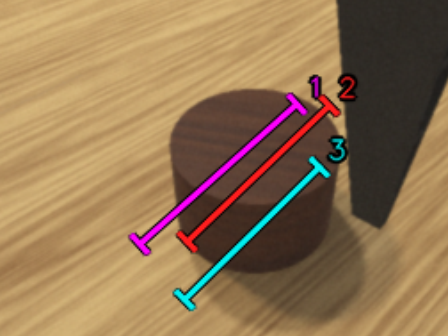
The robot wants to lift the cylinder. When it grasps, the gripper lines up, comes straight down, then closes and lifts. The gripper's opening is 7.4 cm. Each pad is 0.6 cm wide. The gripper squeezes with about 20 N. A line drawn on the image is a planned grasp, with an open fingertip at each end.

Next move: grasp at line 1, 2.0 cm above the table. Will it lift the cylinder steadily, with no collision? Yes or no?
Yes
